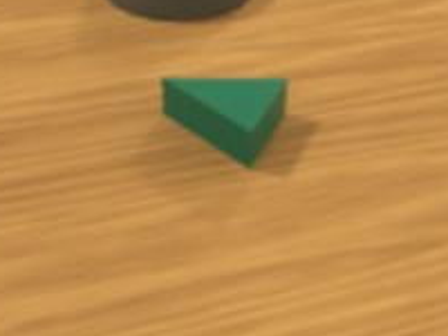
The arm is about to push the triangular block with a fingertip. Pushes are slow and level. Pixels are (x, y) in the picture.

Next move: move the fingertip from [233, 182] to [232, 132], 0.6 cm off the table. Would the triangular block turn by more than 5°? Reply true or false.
true
